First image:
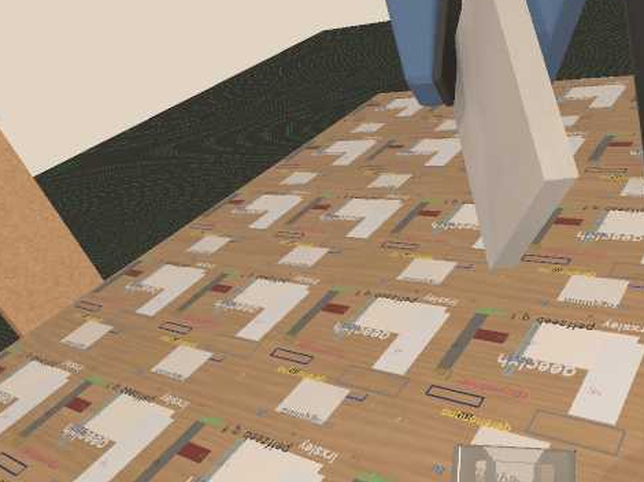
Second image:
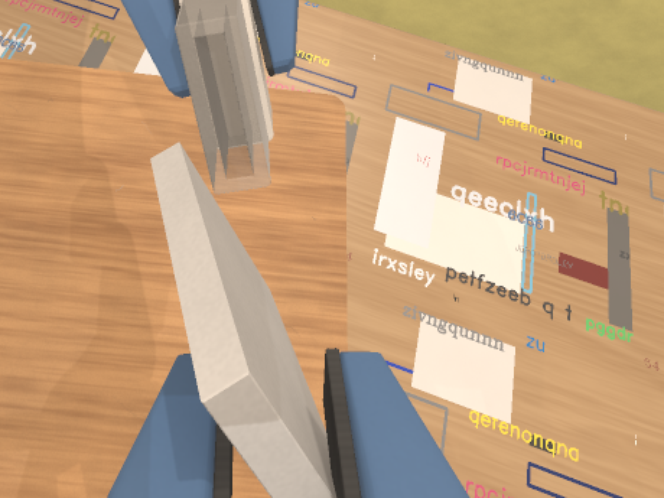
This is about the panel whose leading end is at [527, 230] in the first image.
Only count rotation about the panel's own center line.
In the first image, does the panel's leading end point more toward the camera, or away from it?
toward

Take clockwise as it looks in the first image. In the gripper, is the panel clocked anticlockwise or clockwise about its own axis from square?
clockwise

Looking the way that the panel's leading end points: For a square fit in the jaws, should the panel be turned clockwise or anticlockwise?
clockwise

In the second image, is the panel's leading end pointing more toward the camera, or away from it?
away
